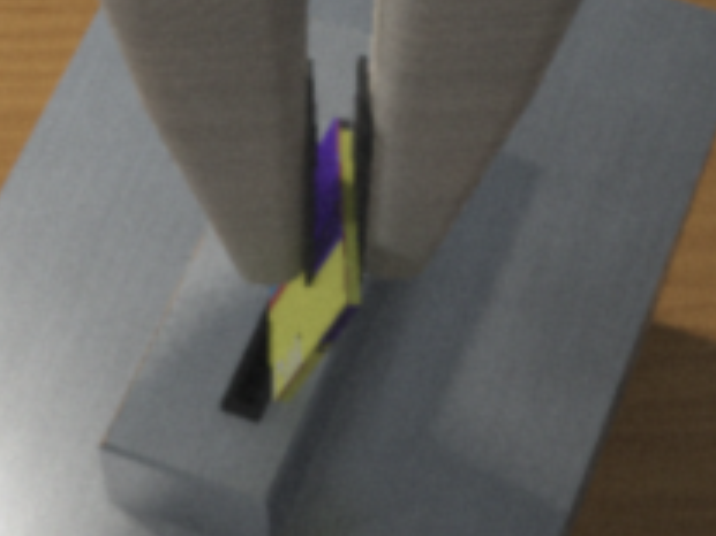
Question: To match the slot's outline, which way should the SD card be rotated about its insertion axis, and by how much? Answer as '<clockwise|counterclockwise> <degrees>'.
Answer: clockwise 25
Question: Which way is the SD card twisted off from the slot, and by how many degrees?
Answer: Counterclockwise, 25°
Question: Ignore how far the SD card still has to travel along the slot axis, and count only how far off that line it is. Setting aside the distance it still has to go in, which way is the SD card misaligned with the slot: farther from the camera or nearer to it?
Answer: Nearer
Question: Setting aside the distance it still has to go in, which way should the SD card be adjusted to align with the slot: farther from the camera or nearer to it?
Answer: Farther
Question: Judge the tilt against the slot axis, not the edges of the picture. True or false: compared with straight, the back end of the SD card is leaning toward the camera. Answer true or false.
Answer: true
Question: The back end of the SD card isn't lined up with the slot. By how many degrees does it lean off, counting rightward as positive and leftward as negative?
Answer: +15°
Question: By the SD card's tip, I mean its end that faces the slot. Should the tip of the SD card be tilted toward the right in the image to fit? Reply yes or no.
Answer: yes
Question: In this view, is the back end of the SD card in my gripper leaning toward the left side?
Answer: No
